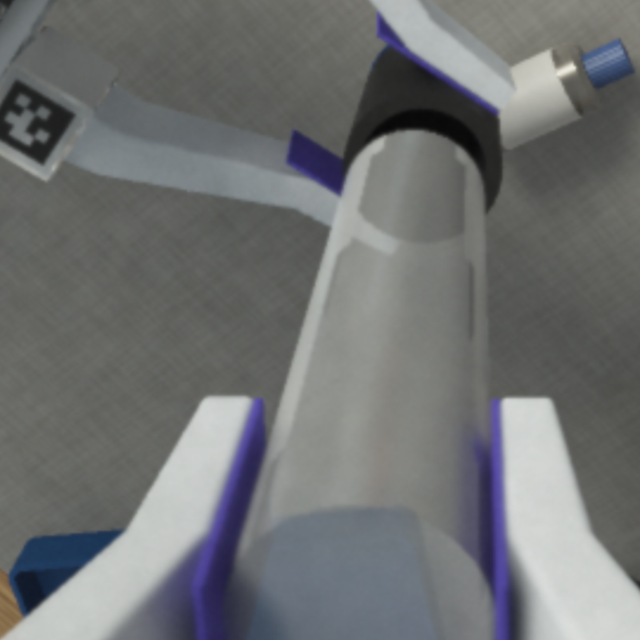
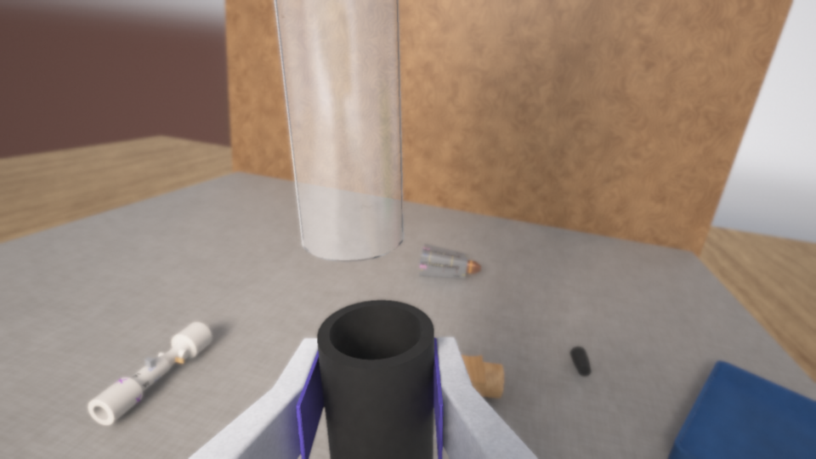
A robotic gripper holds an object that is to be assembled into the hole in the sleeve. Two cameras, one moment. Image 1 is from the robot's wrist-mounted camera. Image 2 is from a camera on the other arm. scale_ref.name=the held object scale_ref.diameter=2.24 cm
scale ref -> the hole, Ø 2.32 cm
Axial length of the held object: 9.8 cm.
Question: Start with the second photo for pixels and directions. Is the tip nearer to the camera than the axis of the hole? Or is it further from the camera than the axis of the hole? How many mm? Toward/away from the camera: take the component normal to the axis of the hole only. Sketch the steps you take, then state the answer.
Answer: The second photo: tip at [354, 242], hole at [376, 329]
The first photo: tip at [414, 194], hole at [422, 169]
Let g be the gap along the axis, d the offset away from the second photo's camera, and s the offset to the right in the second photo
s ≈ -4.0 mm
In the second photo it looks 19.3 mm out along the axis: 0.82 g + 0.57 d + 0.01 s = 19.3
In the first photo it looks -0.9 mm across the axis (right is positive): 0.93 d - 0.36 s = -0.9
Solving: g = 25.3 mm, d = -2.5 mm
=> Nearer, 2.5 mm
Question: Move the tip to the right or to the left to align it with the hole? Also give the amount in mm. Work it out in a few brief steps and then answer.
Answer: Tip at [354, 242], hole at [376, 329]
Gap along the axis ≈ 25.2 mm
Pushed straight in, it lands at [360, 337]
Its miss has a component of 16.2 px to the left
Scale that way ≈ 4.07 px/mm
Offset = 16.2 / 4.07 = 4.0 mm
=> Right, 4.0 mm
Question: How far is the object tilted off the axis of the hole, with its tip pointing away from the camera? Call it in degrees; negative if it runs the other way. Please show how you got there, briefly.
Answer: If it were straight, the object would be seen about 67° from end-on
It's seen about 67° from end-on
Its tail end leans 67 - 67 = 0°
=> 0
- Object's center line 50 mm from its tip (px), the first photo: [395, 343]
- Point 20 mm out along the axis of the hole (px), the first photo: [417, 210]
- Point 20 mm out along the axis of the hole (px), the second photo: [372, 257]
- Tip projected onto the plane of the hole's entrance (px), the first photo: [420, 144]
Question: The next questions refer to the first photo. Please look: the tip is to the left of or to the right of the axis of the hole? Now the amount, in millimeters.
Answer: Left, 0.9 mm
